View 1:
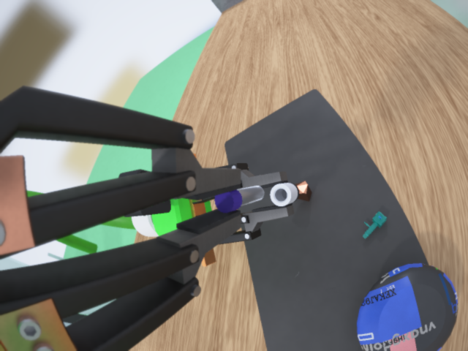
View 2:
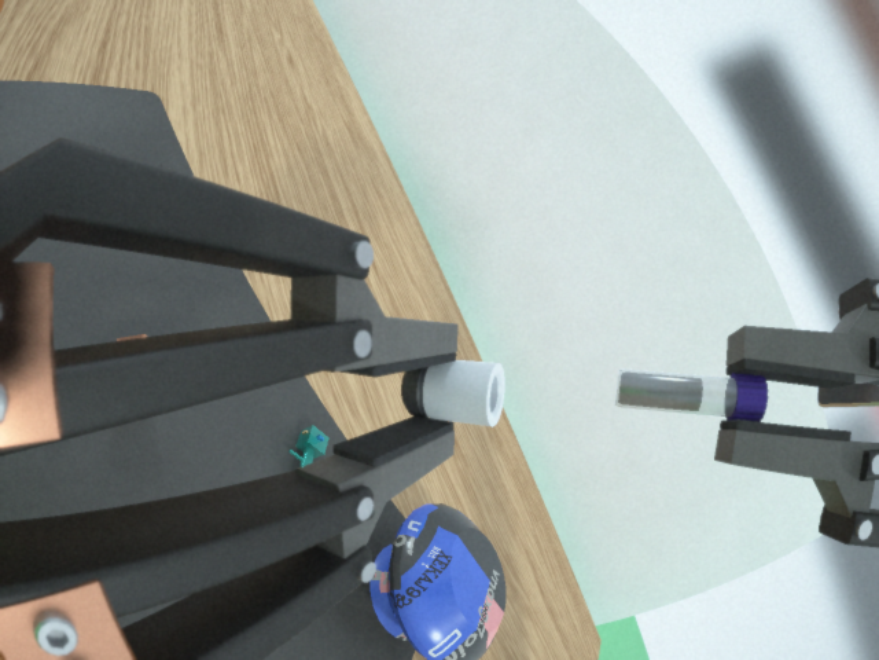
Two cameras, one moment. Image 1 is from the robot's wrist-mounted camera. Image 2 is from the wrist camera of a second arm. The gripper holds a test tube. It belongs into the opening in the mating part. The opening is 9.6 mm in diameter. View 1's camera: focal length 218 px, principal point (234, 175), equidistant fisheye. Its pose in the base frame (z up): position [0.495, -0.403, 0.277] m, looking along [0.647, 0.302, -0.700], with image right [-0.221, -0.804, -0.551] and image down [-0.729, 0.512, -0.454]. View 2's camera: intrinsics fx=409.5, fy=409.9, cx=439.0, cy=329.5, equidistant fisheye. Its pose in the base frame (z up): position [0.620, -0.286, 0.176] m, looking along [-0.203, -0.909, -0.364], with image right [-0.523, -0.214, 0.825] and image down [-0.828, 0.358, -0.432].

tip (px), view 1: (258, 192)
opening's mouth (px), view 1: (280, 195)
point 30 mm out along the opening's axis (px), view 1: (263, 199)
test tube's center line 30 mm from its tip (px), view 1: (231, 199)
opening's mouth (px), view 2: (496, 394)
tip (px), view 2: (616, 387)
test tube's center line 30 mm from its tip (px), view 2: (737, 397)
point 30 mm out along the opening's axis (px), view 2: (615, 404)
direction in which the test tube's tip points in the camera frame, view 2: [-0.91, -0.08, 0.41]
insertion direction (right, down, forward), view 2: [-0.91, -0.04, 0.41]
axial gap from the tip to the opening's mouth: 29.9 mm
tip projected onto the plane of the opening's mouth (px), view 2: (494, 378)
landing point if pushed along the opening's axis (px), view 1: (276, 189)
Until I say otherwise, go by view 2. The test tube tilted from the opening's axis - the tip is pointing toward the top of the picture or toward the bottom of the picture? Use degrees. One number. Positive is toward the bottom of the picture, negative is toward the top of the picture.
-2
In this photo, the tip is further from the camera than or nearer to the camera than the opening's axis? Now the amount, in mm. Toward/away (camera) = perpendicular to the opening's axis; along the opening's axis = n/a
nearer, 3.1 mm
